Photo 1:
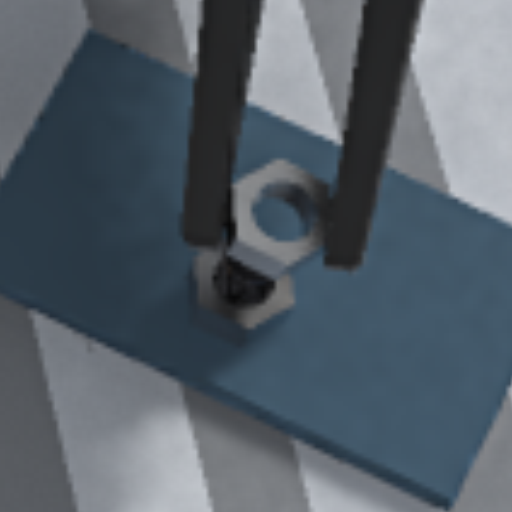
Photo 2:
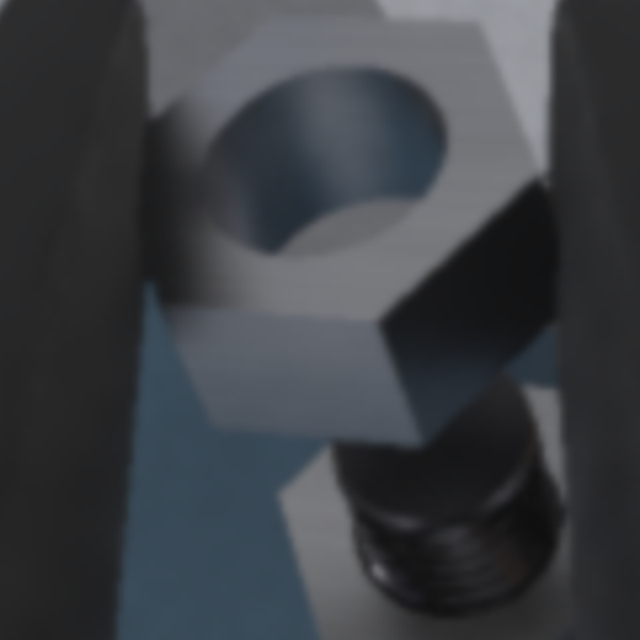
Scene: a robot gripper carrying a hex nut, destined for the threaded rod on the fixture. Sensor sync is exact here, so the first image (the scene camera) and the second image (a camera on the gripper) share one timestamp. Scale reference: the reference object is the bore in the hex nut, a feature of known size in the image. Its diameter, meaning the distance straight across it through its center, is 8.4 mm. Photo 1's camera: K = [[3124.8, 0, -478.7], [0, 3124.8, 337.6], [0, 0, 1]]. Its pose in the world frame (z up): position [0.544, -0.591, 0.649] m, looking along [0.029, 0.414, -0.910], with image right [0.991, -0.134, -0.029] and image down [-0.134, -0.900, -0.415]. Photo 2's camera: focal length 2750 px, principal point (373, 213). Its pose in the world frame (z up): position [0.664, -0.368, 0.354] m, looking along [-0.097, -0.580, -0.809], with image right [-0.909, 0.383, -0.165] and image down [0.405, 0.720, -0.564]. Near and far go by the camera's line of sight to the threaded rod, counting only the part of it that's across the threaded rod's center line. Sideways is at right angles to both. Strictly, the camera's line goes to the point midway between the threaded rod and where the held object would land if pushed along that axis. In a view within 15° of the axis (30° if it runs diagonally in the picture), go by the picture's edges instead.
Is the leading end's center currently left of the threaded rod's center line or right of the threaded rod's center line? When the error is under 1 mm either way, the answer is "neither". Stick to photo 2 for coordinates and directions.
neither

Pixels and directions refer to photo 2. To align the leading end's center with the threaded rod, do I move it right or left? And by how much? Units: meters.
0.0006 m right

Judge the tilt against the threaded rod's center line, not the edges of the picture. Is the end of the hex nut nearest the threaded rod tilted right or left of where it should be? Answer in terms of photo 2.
right

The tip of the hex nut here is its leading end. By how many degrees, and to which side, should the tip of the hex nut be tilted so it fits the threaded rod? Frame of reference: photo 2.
2.5° to the left

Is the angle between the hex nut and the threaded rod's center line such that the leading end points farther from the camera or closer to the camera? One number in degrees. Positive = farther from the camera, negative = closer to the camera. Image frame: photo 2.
-7.9

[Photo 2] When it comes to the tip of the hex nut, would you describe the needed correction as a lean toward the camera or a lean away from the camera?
Away

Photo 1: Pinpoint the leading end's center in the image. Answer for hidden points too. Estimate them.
(271, 228)

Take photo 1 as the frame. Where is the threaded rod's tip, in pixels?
(253, 258)

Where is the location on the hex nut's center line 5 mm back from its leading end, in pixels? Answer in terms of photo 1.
(280, 215)

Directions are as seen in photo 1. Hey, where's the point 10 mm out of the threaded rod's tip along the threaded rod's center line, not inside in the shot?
(267, 224)

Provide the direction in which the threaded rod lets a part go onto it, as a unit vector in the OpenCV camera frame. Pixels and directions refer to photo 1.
[0.03, 0.41, 0.91]

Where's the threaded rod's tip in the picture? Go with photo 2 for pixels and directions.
(432, 434)

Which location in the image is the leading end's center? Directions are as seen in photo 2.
(372, 291)

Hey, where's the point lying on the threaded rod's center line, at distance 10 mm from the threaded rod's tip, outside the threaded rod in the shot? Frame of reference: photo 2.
(388, 287)

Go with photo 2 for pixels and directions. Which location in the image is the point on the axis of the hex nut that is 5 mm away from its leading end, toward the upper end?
(336, 195)

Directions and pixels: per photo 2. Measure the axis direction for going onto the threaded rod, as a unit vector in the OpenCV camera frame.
[0.17, 0.56, 0.81]

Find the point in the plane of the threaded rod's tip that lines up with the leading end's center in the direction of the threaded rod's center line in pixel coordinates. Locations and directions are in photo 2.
(415, 432)

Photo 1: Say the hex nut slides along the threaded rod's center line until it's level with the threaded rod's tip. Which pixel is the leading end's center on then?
(257, 260)

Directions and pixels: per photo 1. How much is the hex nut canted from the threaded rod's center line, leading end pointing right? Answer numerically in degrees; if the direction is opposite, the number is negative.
-5.5
